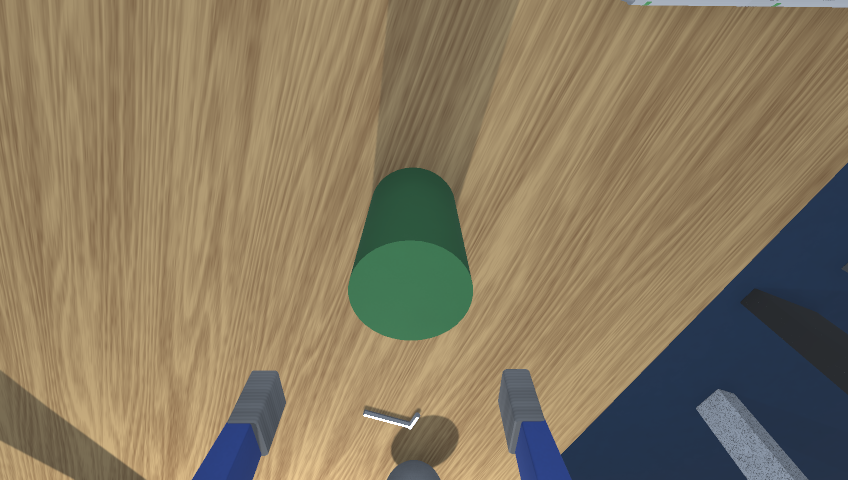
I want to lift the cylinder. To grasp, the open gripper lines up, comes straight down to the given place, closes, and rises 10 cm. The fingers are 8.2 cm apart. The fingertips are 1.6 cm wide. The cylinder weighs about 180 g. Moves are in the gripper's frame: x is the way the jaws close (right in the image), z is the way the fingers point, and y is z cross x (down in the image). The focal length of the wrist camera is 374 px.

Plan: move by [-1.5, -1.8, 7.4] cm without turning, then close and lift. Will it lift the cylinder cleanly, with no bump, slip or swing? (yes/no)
no
